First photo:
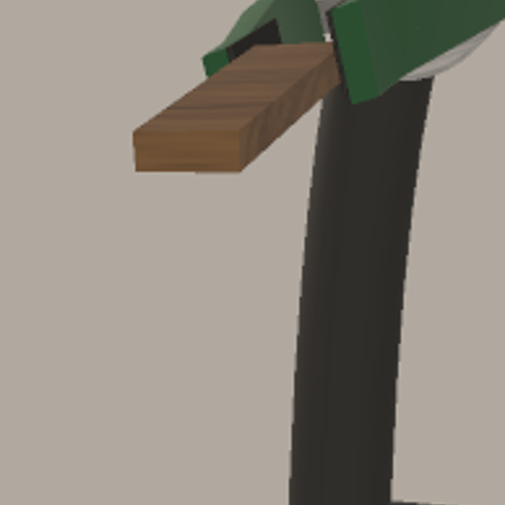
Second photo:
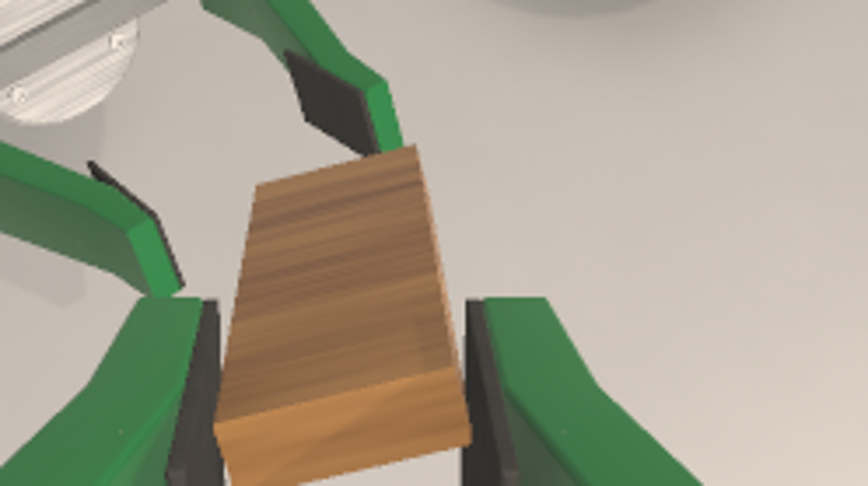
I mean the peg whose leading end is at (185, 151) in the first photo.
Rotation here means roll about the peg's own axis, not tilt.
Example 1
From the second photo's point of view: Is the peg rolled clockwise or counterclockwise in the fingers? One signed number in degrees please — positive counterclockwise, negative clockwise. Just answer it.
15

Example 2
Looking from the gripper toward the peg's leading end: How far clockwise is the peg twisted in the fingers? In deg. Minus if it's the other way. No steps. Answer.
-15

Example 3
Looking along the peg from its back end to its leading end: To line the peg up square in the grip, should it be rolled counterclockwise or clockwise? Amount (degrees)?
Clockwise, 15°

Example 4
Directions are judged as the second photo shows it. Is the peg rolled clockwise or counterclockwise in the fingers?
Counterclockwise
